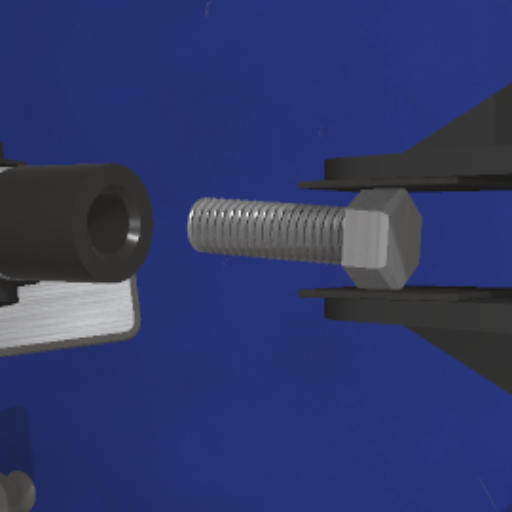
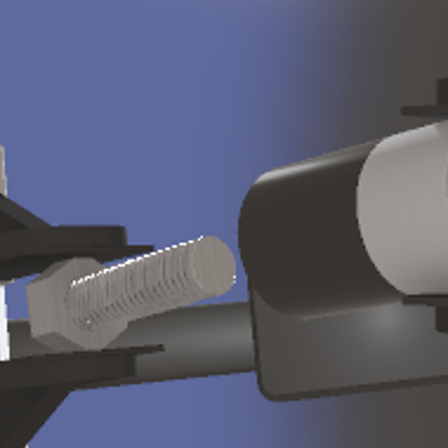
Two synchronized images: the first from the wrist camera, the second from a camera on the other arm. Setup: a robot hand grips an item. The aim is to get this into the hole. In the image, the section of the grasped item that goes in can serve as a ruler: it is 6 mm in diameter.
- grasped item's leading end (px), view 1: (201, 224)
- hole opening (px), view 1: (114, 223)
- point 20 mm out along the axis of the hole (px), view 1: (260, 223)
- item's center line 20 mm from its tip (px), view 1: (370, 237)
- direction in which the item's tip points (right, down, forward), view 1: [-0.90, -0.06, 0.44]
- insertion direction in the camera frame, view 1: [-0.87, 0.00, 0.50]
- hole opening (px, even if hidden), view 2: (297, 242)
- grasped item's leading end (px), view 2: (214, 265)
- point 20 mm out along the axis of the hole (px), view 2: (160, 273)
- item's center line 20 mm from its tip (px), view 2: (84, 304)
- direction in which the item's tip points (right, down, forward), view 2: [0.77, -0.23, -0.59]
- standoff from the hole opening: 13 mm
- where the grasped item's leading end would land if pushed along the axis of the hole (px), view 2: (309, 243)
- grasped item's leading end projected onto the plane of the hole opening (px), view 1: (106, 224)
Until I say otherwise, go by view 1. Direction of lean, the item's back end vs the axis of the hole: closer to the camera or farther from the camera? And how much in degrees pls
farther, 3.8 degrees
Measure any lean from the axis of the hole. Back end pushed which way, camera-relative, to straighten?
Toward the camera.
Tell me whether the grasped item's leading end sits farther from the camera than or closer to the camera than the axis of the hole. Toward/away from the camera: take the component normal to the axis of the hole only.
closer
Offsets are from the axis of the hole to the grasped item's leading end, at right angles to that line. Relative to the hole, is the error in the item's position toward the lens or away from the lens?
Toward the lens
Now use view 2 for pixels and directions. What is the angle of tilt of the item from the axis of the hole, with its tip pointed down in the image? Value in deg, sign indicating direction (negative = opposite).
-3.0
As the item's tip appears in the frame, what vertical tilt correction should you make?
Tip tilted down
